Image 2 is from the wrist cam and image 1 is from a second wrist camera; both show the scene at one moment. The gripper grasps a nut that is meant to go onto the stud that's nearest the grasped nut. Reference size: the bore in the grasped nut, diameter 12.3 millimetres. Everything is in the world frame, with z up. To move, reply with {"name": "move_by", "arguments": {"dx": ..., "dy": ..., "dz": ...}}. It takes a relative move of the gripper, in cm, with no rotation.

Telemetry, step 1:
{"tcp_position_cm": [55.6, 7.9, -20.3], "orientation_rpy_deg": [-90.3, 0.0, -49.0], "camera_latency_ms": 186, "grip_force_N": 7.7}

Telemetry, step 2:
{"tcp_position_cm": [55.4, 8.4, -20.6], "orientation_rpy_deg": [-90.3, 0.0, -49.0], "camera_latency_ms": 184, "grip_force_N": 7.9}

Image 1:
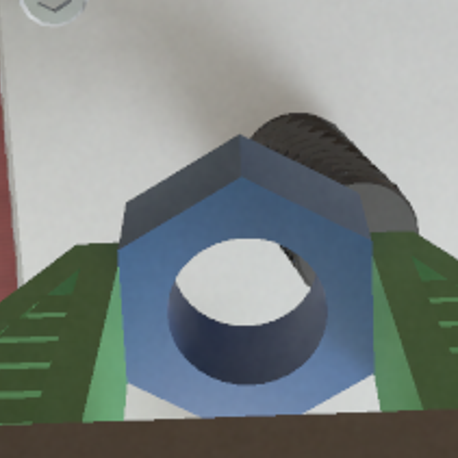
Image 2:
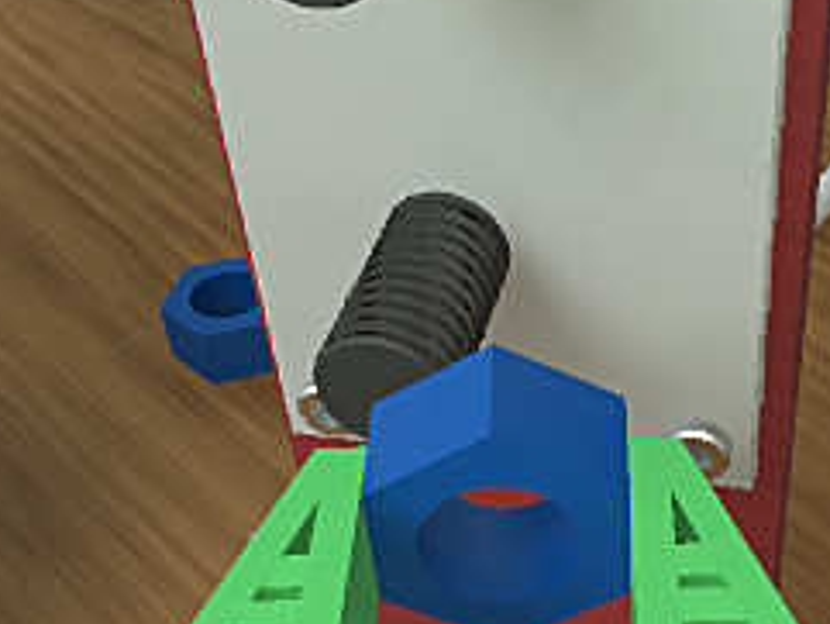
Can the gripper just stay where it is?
{"name": "move_by", "arguments": {"dx": 0.0, "dy": 0.0, "dz": 0.0}}
